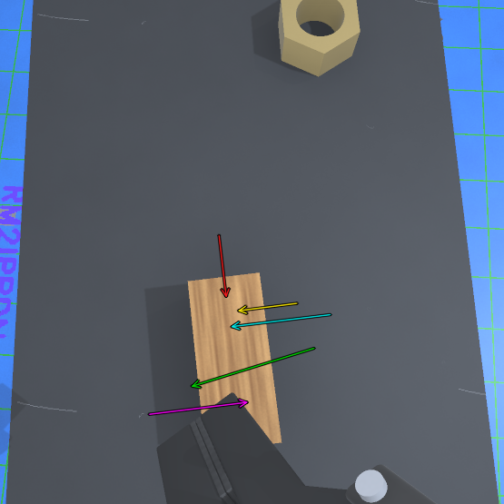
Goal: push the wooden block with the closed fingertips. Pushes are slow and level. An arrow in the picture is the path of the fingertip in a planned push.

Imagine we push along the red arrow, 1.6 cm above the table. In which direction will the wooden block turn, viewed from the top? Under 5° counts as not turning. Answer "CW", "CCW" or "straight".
straight
